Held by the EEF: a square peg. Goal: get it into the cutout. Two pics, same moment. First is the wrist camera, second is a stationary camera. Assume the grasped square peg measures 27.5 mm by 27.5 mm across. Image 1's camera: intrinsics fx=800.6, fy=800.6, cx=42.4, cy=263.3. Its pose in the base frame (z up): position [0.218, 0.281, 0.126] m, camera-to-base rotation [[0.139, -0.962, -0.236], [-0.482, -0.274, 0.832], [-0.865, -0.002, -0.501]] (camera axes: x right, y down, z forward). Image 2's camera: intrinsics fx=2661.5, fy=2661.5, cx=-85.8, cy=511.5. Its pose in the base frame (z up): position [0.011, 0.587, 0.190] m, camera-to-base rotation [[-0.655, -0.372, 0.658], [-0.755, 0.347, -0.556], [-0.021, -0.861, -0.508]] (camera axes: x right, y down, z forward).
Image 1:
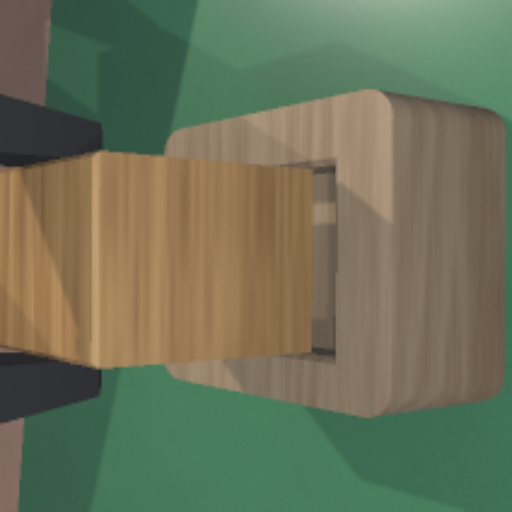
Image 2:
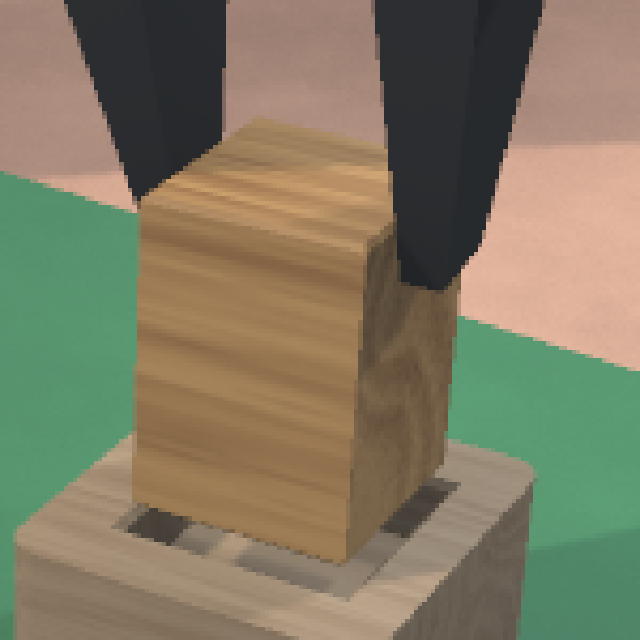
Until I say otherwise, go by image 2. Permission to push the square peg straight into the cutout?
Yes. It's lined up and straight, so slide it straight in.
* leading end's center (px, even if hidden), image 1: (249, 260)
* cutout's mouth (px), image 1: (260, 260)
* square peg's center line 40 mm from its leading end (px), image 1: (40, 259)
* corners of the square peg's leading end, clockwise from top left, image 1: (197, 187), (312, 174), (311, 347), (196, 333)
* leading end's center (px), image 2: (289, 487)
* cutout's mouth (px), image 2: (287, 505)
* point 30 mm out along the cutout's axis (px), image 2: (300, 279)
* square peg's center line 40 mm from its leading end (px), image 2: (307, 177)
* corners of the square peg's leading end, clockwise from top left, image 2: (140, 505), (242, 415), (435, 469), (340, 566)
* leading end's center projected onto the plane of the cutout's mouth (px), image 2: (288, 505)
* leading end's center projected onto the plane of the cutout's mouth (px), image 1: (260, 260)
